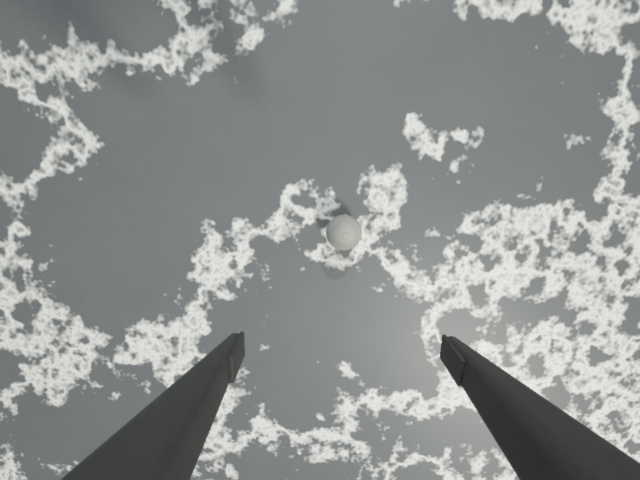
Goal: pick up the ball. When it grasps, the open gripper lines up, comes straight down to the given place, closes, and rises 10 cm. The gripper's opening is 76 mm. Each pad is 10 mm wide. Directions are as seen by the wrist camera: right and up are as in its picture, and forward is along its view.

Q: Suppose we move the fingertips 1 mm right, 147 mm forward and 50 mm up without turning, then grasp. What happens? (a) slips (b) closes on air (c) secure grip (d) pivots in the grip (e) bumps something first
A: c

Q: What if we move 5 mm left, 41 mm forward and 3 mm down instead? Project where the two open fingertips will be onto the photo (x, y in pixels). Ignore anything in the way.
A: (254, 322) and (401, 325)

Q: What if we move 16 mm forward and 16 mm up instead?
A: (253, 294) and (426, 297)

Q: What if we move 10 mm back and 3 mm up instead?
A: (238, 343) and (450, 346)
